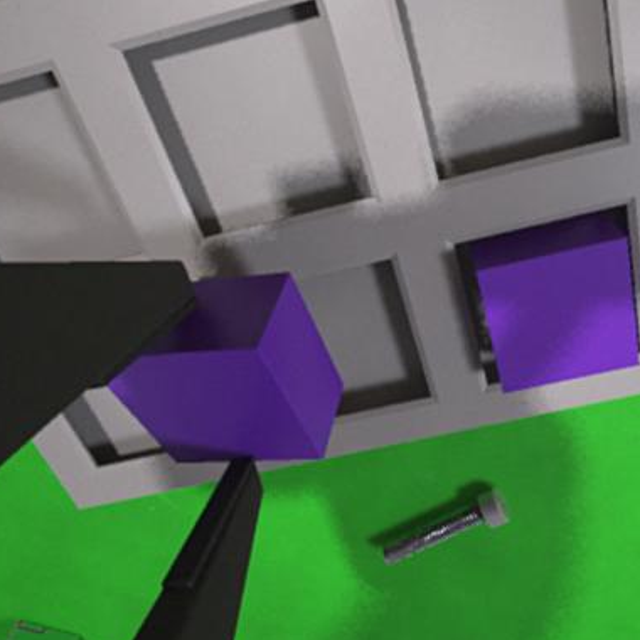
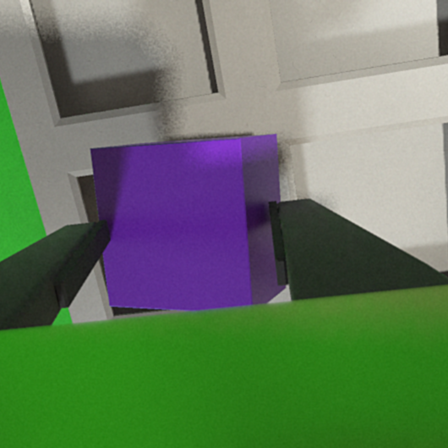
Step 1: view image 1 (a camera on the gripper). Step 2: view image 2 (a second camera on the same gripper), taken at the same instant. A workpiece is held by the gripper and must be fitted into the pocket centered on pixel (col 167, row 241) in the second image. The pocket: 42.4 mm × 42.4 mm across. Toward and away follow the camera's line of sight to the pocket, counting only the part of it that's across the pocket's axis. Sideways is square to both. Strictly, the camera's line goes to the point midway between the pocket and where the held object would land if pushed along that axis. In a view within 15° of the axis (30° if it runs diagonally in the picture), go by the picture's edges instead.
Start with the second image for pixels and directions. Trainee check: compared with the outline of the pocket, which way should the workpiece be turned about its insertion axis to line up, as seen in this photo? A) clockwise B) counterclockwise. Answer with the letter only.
B
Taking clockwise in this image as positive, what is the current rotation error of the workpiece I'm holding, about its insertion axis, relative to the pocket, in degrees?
+3°
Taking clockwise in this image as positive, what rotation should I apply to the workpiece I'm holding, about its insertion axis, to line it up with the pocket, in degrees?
-3°
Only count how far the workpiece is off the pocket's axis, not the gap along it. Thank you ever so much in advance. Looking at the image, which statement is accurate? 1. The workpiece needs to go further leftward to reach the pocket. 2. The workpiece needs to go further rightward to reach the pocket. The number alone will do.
1
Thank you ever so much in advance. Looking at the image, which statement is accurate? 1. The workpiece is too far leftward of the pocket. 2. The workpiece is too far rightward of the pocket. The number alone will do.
2
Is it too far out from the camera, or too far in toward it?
Too far in toward the camera, 20.4 mm.
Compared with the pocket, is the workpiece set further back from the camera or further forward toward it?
Further forward
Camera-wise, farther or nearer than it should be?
Nearer
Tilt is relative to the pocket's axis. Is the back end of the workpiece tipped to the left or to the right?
left
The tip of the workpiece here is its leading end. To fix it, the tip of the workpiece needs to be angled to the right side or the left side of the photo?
It needs to be angled to the left side.
